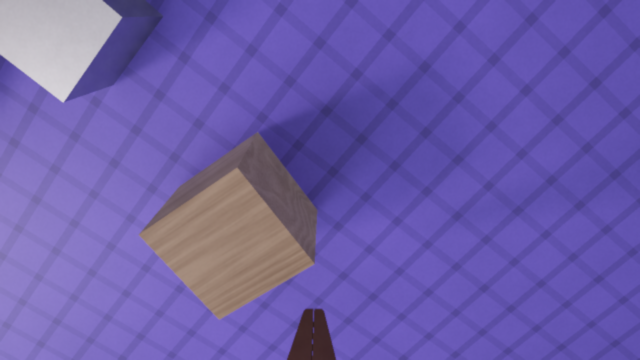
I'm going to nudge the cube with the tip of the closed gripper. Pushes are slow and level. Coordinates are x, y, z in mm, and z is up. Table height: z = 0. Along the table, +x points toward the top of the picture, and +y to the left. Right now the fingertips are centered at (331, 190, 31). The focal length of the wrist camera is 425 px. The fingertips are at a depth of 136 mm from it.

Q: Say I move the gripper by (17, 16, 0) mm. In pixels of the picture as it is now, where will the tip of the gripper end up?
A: (261, 267)

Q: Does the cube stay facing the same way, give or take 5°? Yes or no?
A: Yes
